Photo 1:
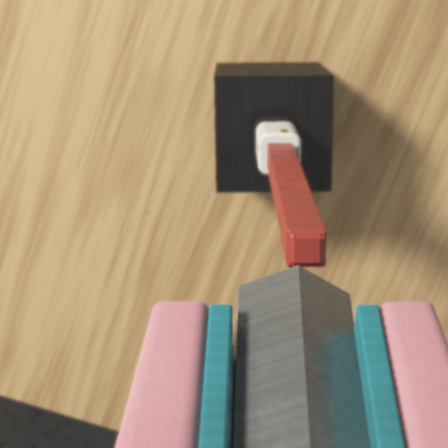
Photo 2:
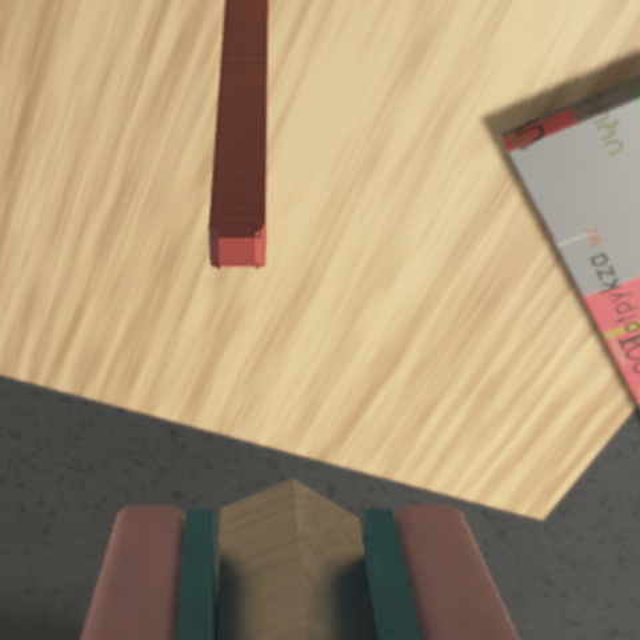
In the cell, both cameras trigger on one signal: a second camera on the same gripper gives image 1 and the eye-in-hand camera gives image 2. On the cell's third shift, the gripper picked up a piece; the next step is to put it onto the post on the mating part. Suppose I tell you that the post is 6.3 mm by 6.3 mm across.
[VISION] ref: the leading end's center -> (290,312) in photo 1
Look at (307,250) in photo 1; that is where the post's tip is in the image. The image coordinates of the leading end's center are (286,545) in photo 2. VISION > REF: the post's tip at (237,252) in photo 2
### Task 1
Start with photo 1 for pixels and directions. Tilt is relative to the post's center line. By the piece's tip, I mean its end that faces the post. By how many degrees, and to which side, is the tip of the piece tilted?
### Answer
6° to the right
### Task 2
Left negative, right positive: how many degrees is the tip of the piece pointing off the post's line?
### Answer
6°
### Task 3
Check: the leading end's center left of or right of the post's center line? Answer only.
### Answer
left
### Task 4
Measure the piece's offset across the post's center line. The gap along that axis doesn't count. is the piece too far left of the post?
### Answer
yes
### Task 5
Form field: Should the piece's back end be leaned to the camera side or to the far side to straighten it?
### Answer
The back end should be leaned 18° to the camera side.
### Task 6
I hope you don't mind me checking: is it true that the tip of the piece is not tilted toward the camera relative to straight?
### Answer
No
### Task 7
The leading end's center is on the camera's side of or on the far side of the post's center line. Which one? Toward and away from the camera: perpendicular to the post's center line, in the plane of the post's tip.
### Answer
camera's side
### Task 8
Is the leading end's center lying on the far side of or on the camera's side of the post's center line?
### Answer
camera's side
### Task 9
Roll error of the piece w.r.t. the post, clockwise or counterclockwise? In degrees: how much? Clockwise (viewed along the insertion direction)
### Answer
25° counterclockwise
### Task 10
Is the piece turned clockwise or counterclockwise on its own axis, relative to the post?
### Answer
counterclockwise
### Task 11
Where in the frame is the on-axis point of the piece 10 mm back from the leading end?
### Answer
(294,379)
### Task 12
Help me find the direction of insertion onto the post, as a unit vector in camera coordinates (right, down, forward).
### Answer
[-0.03, -0.25, 0.97]
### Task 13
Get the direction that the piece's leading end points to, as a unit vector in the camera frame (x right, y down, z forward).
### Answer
[0.00, -0.55, 0.83]
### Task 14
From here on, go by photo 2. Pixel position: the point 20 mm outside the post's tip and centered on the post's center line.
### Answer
(231,380)
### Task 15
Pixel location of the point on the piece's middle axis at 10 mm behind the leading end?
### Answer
(290,614)
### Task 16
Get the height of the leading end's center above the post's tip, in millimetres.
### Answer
35.7
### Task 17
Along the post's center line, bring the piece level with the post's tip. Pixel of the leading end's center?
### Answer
(284,286)
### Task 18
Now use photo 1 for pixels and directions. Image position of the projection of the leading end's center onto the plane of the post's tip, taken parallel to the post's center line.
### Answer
(274,220)
